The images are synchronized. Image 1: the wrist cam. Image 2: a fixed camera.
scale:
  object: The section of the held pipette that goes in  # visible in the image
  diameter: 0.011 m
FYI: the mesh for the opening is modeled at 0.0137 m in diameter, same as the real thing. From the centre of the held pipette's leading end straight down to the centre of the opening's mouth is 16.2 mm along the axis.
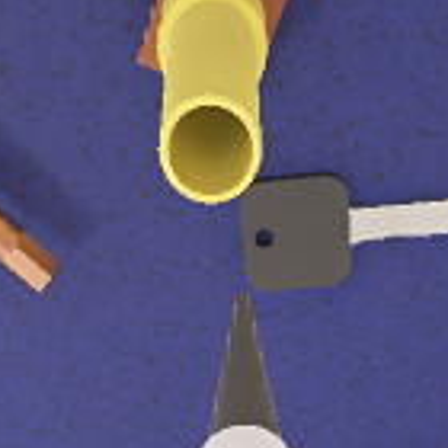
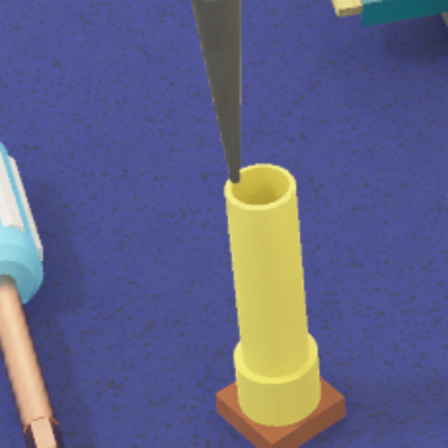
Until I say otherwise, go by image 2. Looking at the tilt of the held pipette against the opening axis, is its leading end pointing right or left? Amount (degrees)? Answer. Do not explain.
0°

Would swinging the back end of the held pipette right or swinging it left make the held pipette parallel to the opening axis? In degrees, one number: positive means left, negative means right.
0

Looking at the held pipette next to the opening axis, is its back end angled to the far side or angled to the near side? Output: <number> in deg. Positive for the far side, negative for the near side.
0

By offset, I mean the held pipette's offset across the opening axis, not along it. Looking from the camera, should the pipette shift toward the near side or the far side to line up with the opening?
Far side

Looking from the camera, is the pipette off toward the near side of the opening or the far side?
Near side
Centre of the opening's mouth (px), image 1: (210, 151)
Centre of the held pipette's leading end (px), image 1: (242, 298)
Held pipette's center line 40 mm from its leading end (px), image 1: (244, 421)
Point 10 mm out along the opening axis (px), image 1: (209, 174)
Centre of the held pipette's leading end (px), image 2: (235, 180)
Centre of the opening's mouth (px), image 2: (260, 185)
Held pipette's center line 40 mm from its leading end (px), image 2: (220, 32)
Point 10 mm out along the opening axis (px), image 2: (256, 152)
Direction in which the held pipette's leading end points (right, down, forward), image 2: [0.03, 0.84, 0.55]
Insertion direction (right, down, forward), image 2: [0.02, 0.84, 0.55]
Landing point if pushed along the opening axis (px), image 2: (241, 236)
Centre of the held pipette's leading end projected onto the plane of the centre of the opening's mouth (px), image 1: (241, 256)

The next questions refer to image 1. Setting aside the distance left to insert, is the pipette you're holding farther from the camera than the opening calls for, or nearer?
Farther

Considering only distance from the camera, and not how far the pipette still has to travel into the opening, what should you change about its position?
Move it closer to the camera
